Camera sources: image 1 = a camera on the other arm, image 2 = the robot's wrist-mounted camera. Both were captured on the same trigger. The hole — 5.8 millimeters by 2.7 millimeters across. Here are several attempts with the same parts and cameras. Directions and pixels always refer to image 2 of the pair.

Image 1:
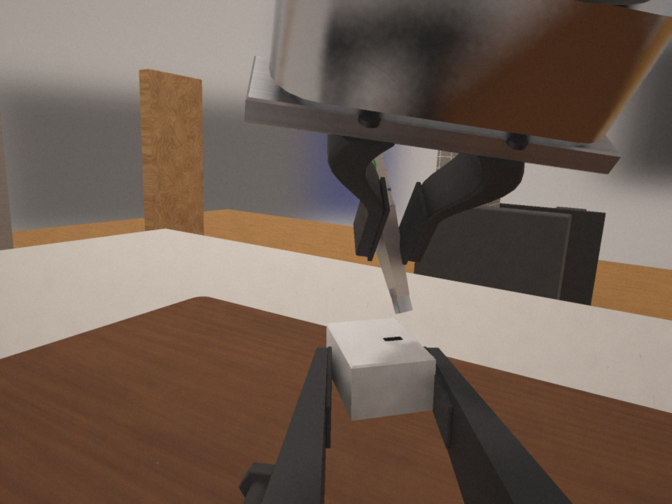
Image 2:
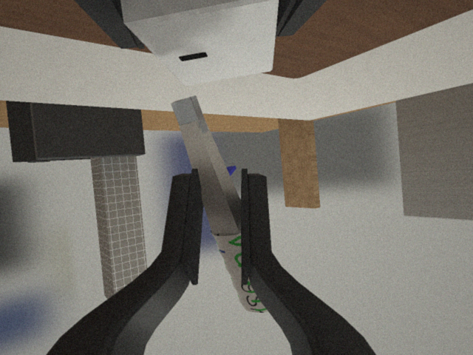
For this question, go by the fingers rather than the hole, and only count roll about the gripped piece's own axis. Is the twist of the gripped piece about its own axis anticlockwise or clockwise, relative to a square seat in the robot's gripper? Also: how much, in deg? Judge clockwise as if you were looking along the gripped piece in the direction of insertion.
anticlockwise, 22°
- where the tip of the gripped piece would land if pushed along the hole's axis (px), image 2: [177, 60]

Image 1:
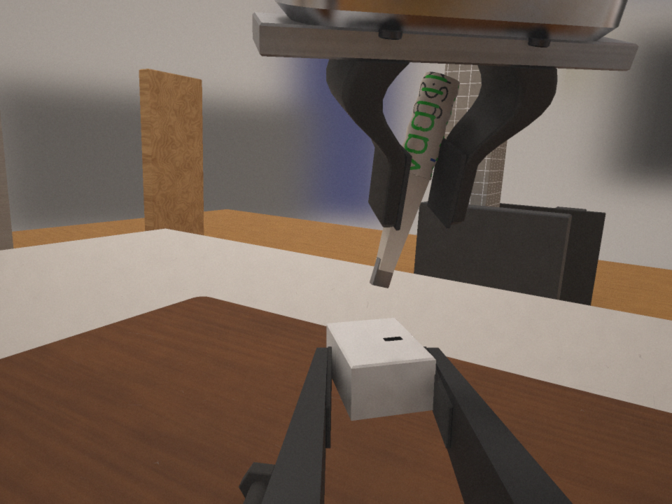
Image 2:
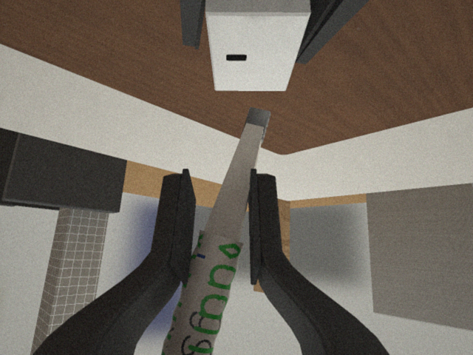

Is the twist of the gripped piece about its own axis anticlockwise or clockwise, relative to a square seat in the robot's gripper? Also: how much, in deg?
anticlockwise, 5°
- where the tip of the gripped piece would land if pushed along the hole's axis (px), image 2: [258, 48]

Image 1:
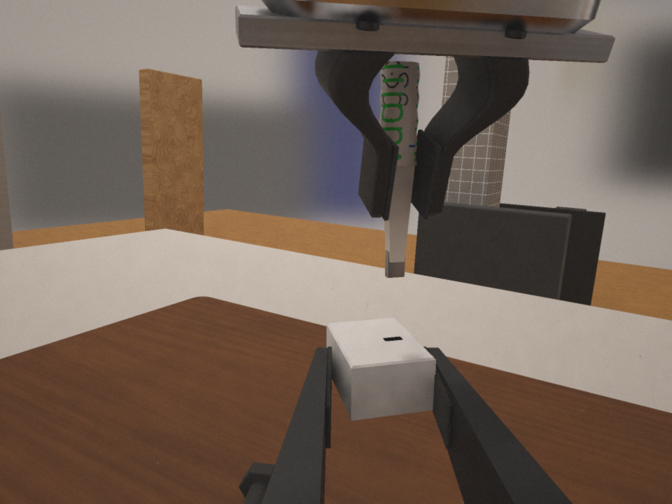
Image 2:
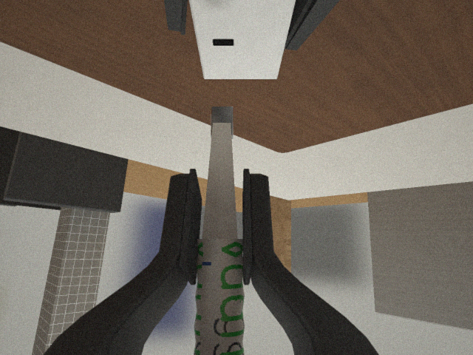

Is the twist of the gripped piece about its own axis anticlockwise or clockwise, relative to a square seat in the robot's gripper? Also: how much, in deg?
0°
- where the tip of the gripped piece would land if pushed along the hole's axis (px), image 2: [223, 42]
